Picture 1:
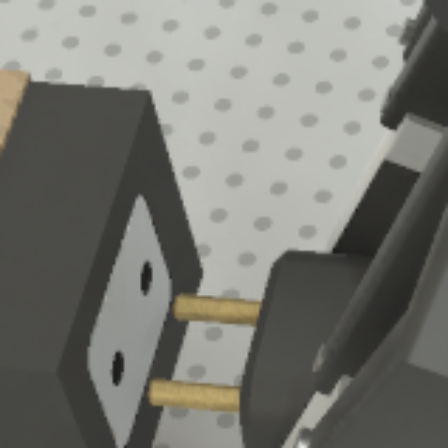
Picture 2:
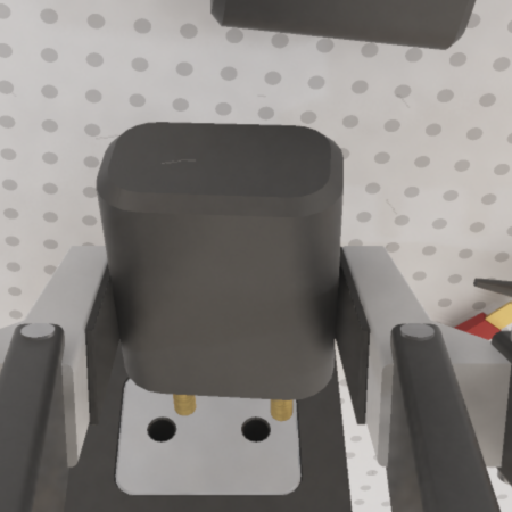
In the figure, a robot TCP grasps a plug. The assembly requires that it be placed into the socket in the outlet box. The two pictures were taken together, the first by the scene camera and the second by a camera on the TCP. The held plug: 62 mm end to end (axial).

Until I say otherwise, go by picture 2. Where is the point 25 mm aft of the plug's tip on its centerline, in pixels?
[228, 324]
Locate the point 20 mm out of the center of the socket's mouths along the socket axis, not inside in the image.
[207, 368]
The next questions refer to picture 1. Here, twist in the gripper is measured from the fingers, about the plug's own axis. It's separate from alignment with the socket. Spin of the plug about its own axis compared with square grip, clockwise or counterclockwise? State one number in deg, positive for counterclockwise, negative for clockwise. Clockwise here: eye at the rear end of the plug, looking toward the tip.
-5
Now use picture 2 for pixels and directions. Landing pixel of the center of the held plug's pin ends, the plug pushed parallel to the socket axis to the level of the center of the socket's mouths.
[233, 430]
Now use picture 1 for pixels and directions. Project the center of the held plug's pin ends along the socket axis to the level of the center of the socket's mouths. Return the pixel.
[124, 345]
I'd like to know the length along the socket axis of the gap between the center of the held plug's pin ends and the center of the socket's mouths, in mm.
6.6
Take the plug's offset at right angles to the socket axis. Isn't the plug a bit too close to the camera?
Yes
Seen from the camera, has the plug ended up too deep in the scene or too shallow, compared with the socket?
Too shallow
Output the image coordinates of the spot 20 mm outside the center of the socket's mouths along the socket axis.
[249, 332]
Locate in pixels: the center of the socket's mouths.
[132, 322]
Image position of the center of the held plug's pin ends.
[163, 348]
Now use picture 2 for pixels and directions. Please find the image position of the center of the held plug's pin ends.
[233, 411]
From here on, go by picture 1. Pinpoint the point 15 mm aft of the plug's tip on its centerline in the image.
[253, 356]
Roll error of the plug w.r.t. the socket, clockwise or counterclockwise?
clockwise
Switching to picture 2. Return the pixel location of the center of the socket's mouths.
[208, 429]
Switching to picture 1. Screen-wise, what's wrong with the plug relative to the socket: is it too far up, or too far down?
It's too far down on the screen.
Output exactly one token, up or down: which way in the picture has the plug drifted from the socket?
down
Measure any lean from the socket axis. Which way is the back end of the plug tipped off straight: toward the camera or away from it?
The back end is tipped away from the camera.
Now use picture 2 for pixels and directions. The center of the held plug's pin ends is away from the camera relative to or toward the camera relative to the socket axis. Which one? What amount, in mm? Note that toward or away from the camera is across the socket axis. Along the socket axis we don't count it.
0.3 mm toward
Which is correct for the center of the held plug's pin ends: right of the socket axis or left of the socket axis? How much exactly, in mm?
4.9 mm right
